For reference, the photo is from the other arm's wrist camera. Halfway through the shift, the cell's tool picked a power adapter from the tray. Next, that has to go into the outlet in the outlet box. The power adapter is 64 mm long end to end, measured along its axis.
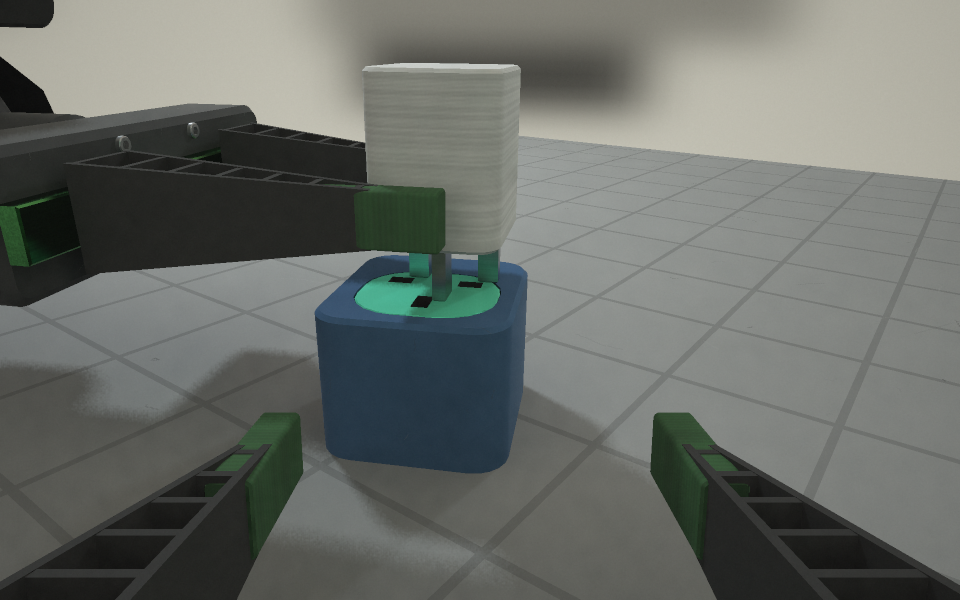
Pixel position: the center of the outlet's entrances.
(428, 292)

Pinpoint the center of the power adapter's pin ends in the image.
(447, 288)

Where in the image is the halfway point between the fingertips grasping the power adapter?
(462, 199)

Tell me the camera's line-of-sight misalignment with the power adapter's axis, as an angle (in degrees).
70

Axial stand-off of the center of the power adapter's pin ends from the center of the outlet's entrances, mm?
0 mm

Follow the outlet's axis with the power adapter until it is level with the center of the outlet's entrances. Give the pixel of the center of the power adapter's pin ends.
(447, 288)

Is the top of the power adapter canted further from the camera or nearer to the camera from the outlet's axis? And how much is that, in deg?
0 degrees

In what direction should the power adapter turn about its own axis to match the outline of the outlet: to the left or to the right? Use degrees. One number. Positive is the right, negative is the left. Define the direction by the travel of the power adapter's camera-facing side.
1

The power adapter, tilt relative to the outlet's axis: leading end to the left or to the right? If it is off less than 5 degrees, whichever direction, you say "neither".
neither

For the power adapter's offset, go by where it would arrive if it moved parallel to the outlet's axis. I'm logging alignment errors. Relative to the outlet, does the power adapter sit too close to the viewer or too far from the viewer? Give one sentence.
It sits too far from the viewer.

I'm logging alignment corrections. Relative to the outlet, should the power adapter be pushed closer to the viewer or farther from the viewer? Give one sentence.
It should be pushed closer to the viewer.
